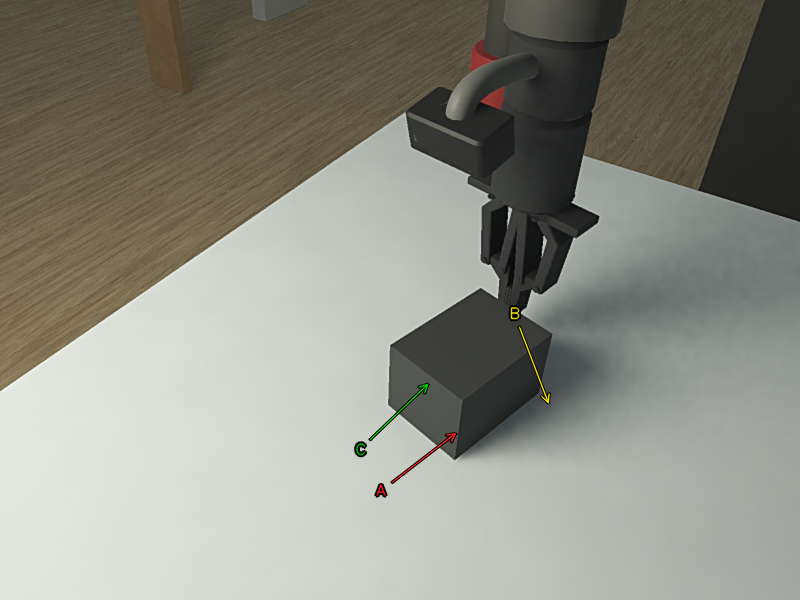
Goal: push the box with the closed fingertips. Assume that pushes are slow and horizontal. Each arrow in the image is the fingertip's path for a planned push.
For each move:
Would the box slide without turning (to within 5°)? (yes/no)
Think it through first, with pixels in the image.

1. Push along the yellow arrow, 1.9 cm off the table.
Center of mass: (468, 370)
Path: (519, 327) to (548, 402)
Looking along the push, its line passes 4.6 cm left of the center of mass.
Pushing on the left turns it clockwise.
Answer: no
